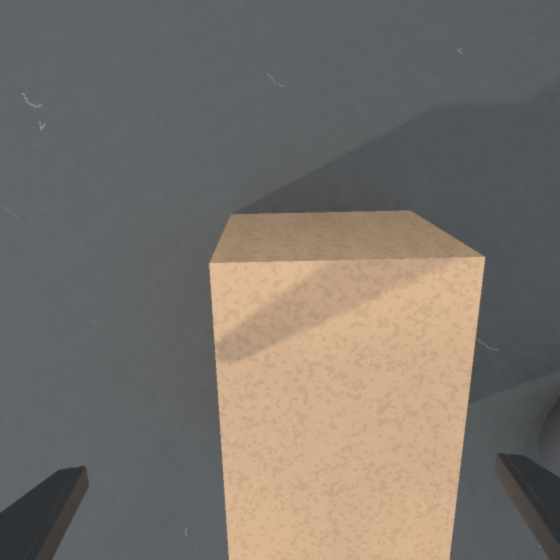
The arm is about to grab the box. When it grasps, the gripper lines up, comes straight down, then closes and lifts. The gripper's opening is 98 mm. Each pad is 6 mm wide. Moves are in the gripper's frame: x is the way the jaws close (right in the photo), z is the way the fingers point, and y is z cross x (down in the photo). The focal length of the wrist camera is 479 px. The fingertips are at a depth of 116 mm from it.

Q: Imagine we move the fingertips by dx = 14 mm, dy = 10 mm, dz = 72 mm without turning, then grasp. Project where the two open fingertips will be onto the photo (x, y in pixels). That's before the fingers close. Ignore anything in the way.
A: [196, 365] and [446, 358]

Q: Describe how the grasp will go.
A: It's held firmly, and lifts cleanly.
